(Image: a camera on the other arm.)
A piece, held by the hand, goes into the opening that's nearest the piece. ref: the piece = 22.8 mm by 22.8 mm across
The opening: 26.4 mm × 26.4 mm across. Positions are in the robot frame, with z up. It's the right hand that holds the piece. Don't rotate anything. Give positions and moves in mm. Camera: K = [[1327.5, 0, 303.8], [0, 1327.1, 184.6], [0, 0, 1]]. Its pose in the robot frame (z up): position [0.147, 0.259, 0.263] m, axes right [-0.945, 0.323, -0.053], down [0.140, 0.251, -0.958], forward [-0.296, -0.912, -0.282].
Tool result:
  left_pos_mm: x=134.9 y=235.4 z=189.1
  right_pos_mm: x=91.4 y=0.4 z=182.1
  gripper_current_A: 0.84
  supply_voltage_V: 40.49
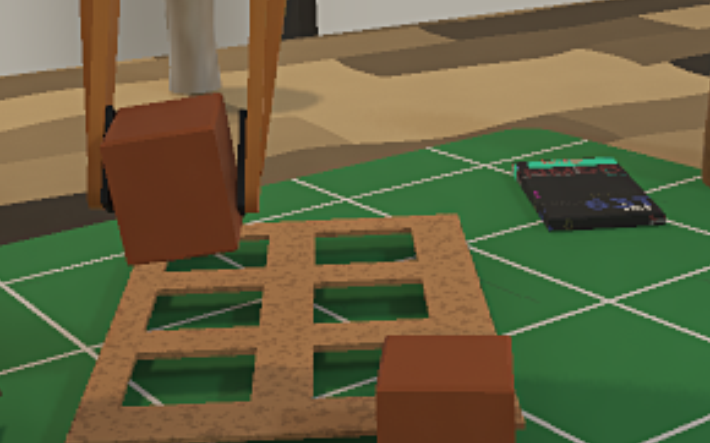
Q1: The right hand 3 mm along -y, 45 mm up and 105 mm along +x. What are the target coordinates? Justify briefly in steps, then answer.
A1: Now at x=91.4 y=0.4 z=182.1
Move by x=105.0 y=-3.0 z=45.0
x: 91.4 + 105.0 = 196.4
y: 0.4 - 3.0 = -2.6
z: 182.1 + 45.0 = 227.1
=> x=196.4 y=-2.6 z=227.1
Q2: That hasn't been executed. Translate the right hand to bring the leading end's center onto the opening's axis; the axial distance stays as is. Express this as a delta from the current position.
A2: x=4.6 y=11.3 z=0.0
